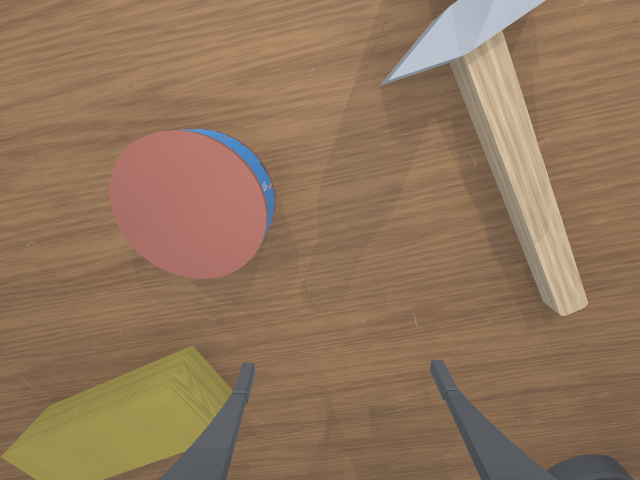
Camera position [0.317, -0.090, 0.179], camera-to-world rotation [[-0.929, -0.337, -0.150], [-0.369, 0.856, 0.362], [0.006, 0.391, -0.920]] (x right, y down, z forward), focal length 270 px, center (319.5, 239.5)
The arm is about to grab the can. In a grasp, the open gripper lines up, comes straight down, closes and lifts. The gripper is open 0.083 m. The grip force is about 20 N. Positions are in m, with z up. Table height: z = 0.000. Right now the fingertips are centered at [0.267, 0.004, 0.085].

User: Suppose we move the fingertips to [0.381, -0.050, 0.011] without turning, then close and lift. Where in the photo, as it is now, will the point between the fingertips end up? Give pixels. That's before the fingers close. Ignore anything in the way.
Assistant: [191, 148]

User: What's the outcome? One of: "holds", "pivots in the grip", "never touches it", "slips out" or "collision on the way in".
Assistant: slips out
